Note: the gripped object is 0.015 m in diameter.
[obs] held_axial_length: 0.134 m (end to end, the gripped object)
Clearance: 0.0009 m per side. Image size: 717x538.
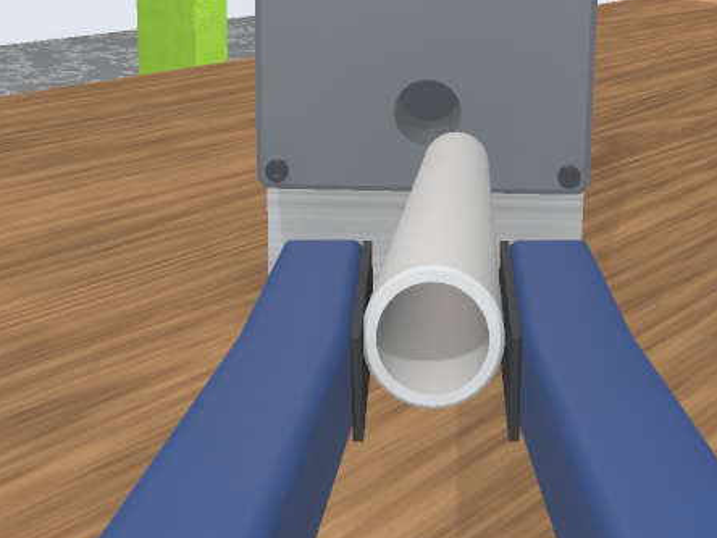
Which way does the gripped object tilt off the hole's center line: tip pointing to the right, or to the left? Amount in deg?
1 deg right
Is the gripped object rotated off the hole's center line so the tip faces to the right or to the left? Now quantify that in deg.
1 deg right
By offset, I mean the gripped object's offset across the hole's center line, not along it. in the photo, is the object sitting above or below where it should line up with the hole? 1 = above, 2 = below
2
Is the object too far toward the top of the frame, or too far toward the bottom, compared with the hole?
Too far toward the bottom
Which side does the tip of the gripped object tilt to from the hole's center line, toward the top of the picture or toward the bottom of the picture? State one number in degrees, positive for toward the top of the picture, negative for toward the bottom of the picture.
-9
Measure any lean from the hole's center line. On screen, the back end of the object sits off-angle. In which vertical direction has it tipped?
Up
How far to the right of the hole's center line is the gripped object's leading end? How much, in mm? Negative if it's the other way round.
7
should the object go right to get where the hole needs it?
no
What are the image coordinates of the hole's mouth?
(427, 112)
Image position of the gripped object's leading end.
(456, 164)
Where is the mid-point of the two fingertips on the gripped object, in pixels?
(436, 287)
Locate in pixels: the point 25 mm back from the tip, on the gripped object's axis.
(453, 180)
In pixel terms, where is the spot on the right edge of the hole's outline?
(461, 112)
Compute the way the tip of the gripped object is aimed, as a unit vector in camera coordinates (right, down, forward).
[0.04, -0.02, 1.00]
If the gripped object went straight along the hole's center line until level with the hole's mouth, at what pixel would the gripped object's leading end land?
(455, 140)
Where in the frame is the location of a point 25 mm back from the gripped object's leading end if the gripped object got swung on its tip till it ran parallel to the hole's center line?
(456, 198)
